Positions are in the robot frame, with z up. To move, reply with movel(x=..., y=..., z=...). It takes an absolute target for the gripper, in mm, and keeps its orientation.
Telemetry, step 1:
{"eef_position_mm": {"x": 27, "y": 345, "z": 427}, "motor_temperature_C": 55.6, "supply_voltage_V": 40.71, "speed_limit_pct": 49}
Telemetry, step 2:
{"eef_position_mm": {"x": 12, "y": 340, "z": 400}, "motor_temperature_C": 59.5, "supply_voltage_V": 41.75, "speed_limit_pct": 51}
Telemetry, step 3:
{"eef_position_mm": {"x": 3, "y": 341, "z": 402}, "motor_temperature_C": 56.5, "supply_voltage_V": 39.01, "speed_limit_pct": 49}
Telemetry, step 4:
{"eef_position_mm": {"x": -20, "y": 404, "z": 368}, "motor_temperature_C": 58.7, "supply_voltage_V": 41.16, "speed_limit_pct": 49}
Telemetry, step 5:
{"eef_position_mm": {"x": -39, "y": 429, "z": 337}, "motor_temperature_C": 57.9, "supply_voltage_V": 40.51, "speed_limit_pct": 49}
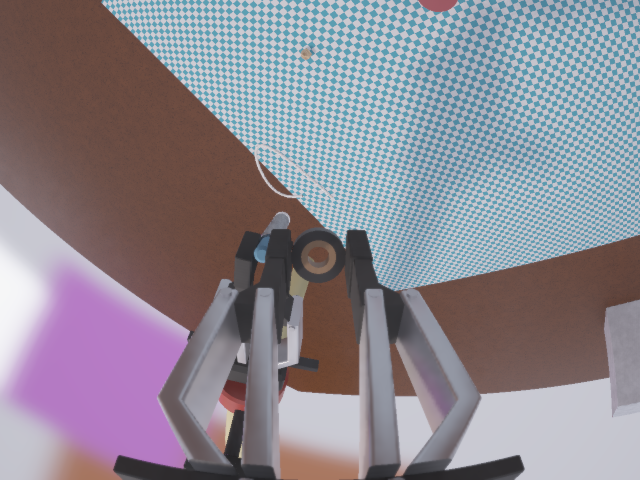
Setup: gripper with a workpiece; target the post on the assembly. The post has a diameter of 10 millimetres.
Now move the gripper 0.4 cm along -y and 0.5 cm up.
movel(x=-39, y=425, z=342)
